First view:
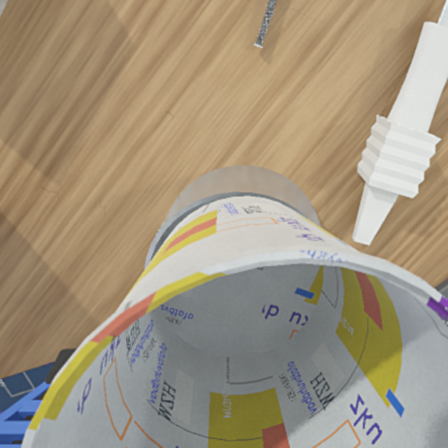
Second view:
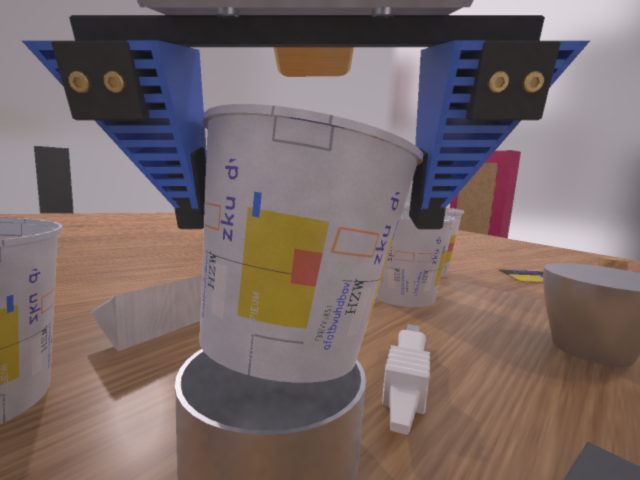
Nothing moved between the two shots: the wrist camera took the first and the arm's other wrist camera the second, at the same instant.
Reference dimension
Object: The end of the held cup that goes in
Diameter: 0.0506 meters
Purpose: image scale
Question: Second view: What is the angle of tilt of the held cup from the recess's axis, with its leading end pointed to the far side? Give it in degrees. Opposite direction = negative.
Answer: -6
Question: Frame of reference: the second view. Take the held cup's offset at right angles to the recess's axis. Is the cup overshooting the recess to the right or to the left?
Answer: right
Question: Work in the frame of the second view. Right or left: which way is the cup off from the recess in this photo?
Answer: It's off to the right.
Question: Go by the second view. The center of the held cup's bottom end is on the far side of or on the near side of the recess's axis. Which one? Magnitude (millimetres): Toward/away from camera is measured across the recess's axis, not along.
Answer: far side, 4.0 mm
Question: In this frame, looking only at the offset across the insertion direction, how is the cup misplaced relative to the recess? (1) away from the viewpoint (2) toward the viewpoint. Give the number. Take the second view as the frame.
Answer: 1
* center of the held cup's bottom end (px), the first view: (243, 280)
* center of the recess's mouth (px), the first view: (240, 280)
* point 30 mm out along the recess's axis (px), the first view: (235, 346)
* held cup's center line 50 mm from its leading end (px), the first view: (268, 400)
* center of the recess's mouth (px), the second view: (273, 370)
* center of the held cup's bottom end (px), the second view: (279, 345)
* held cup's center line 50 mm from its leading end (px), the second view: (305, 194)
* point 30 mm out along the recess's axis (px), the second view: (276, 280)
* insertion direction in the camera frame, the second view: [-0.05, 0.98, 0.19]
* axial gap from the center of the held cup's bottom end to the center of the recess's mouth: 6.6 mm
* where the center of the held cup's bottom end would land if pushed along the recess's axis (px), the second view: (279, 363)
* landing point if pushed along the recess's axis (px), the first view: (244, 268)
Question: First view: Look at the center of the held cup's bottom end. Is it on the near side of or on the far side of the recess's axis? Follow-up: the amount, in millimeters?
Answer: near side, 4.2 mm
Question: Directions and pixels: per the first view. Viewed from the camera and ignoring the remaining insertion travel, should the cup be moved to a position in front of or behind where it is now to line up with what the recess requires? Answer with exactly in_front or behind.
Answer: behind
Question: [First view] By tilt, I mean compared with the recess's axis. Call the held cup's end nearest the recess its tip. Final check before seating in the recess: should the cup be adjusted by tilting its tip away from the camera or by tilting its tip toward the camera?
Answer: It should be adjusted by tilting its tip 7° toward the camera.
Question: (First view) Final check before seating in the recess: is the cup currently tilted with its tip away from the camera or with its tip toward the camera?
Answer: It is tilted with its tip 7° away from the camera.
